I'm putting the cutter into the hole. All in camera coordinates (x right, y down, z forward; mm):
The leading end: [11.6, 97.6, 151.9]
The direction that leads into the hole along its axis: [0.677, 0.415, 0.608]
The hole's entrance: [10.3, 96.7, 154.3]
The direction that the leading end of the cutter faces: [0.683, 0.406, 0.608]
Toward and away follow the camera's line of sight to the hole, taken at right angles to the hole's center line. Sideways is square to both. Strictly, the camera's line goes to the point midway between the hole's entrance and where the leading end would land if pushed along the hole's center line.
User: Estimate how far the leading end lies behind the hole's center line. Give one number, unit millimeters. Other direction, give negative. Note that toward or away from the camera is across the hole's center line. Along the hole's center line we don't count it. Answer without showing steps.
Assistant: -2
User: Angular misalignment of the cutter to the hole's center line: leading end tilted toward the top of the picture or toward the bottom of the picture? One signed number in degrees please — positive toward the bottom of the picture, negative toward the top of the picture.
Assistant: 0
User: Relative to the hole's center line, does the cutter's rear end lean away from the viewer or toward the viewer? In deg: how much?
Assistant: 0°
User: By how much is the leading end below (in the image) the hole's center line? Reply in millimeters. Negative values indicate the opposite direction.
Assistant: 2
